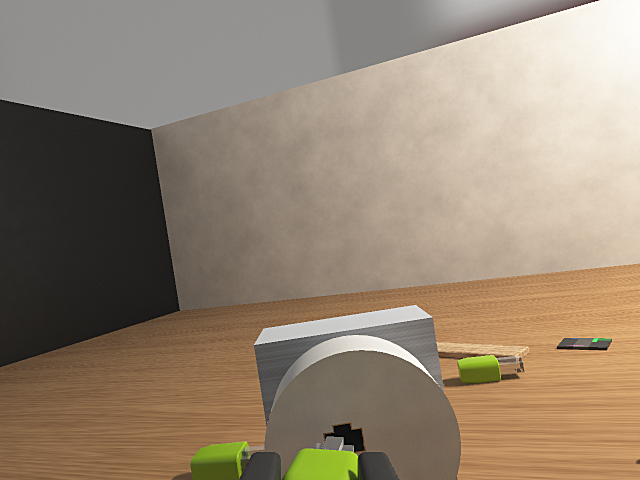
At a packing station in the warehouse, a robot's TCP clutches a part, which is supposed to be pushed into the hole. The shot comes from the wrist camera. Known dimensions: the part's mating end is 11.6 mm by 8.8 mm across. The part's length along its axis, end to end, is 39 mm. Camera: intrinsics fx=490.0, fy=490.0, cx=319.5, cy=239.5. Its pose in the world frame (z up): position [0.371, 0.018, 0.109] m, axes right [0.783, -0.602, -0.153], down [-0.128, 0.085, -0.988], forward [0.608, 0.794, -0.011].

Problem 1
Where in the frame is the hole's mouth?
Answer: (344, 442)
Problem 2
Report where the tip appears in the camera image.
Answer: (335, 455)
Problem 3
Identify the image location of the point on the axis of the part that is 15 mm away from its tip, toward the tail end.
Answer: (328, 474)
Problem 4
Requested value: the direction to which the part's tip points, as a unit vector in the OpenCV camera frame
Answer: [0.16, 0.08, 0.98]
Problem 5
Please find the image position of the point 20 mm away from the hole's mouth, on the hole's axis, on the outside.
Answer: (348, 472)
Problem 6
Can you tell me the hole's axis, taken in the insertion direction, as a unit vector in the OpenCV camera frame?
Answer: [0.00, -0.01, 1.00]
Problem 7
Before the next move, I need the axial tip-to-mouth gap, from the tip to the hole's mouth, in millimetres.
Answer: 9.0 mm
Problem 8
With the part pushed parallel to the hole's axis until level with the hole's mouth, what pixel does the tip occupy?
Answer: (334, 442)
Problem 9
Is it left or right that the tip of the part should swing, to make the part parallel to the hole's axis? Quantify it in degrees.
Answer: left, 9 degrees
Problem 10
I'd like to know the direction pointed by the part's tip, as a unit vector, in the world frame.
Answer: [0.71, 0.69, -0.12]
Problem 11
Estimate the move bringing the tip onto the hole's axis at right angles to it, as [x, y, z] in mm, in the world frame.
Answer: [2.6, -2.0, -0.4]
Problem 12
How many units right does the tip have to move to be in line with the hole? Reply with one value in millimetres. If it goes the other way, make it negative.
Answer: +3.3
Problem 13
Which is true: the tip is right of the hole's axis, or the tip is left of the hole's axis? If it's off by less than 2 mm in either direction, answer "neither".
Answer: left
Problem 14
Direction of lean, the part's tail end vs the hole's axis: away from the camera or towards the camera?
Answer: towards
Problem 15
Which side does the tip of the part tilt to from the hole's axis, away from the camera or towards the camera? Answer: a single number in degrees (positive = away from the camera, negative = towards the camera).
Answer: +6
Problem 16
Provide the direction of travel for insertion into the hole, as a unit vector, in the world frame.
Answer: [0.61, 0.79, 0.00]
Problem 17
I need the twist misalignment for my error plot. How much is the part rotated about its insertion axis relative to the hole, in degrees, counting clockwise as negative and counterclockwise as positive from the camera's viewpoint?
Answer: -9°
